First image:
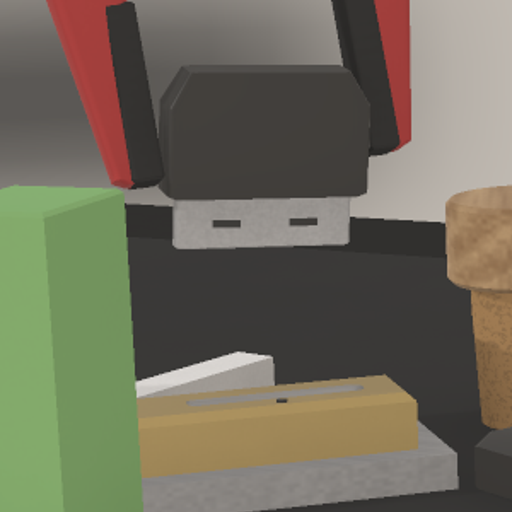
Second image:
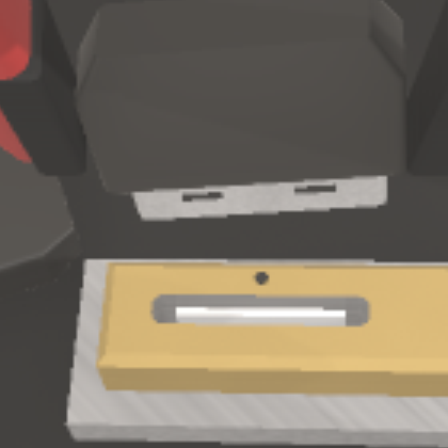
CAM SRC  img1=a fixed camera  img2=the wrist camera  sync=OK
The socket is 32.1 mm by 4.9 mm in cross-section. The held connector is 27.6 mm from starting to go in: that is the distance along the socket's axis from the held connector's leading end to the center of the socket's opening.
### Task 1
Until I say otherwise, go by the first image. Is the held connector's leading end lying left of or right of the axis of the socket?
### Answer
Left
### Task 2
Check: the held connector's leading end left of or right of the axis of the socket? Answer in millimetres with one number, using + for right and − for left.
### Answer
-1.2
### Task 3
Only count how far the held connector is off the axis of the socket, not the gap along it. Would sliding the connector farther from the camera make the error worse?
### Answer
No
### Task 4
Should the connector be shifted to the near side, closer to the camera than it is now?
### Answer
No
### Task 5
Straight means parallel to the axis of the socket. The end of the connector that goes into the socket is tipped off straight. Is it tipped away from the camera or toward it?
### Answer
away
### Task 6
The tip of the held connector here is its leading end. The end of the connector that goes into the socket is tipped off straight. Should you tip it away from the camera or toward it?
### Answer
toward
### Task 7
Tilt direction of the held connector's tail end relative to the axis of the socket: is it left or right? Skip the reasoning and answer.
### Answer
Right
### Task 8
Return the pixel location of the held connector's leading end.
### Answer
(261, 244)
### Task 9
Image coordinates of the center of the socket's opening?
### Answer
(275, 395)
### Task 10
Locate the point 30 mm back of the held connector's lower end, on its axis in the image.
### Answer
(266, 74)
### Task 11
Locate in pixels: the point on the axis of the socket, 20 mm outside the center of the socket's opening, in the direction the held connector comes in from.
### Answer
(270, 285)
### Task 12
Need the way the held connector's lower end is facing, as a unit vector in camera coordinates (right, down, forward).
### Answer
[-0.05, 0.96, 0.27]
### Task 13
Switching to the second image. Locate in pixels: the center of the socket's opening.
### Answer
(260, 310)
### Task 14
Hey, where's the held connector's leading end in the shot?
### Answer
(262, 200)
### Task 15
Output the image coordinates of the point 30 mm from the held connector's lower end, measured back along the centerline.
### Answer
(232, 27)
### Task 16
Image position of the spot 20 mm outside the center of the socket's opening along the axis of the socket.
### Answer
(252, 240)
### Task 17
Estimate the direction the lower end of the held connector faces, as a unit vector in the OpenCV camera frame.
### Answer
[0.12, 0.50, 0.86]
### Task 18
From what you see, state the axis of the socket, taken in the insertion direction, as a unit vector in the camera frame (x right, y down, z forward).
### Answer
[0.06, 0.44, 0.90]
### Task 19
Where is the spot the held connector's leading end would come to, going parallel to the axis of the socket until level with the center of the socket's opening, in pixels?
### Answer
(270, 301)
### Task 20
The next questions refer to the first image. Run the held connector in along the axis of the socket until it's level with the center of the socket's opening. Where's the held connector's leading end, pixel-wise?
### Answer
(269, 397)
